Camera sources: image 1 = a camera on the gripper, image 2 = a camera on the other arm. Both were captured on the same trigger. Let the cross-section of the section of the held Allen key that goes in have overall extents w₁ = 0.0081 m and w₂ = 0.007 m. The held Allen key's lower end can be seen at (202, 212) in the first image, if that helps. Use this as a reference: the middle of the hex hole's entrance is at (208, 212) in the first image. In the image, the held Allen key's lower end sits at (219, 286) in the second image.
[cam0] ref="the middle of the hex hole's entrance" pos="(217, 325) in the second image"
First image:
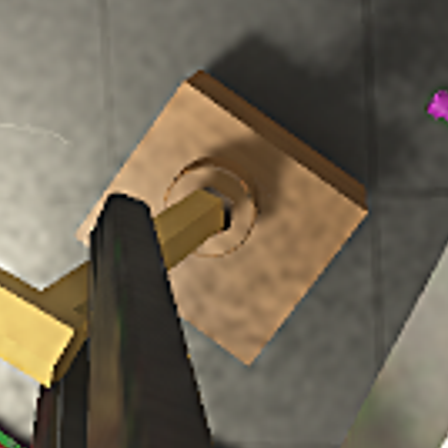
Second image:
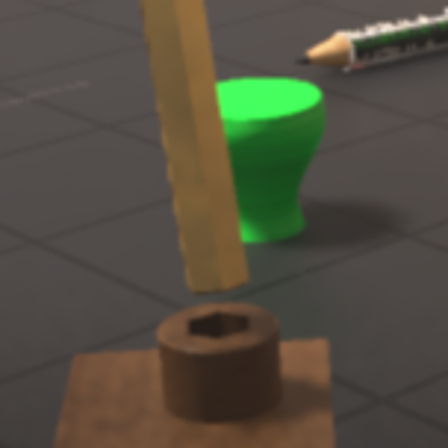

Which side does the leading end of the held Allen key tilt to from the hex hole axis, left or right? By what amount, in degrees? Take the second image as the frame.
right, 5°
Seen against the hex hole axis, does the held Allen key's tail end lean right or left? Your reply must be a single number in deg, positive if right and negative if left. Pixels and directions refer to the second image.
-5
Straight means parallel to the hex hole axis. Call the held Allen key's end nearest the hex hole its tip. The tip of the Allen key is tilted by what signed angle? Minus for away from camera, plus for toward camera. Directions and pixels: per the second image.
+8°
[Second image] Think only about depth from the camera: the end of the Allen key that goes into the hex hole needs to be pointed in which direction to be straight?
Away from the camera
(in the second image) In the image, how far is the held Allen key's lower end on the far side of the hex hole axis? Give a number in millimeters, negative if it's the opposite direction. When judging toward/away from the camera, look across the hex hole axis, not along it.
+0.8
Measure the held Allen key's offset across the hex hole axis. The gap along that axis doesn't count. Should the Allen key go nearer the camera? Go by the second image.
Yes
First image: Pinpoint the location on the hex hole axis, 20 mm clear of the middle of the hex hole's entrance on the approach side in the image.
(192, 241)
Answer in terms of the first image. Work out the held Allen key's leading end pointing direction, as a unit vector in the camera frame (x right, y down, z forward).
[0.37, -0.10, 0.93]
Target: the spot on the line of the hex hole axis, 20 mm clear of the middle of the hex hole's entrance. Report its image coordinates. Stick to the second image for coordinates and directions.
(205, 170)
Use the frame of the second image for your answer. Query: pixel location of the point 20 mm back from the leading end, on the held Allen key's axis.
(192, 126)
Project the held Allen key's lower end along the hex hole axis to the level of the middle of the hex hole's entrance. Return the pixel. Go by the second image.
(221, 322)
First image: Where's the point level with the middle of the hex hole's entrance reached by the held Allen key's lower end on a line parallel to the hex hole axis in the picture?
(205, 206)
